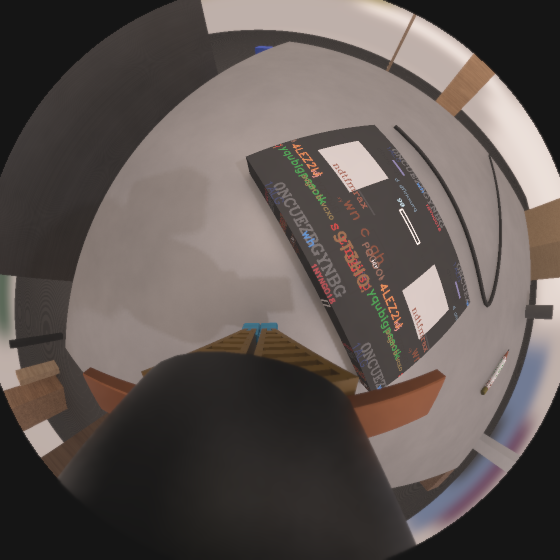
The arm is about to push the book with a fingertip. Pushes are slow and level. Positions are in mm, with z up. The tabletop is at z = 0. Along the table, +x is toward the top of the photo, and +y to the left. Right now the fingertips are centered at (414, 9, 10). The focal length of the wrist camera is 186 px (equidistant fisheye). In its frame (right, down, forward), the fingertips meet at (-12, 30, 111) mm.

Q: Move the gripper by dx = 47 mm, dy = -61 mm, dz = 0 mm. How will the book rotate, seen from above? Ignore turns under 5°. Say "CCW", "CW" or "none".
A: none

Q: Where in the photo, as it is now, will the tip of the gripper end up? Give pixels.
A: (355, 254)

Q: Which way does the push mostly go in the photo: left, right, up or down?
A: right

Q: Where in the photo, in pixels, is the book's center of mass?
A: (384, 235)

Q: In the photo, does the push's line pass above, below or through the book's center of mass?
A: Through it
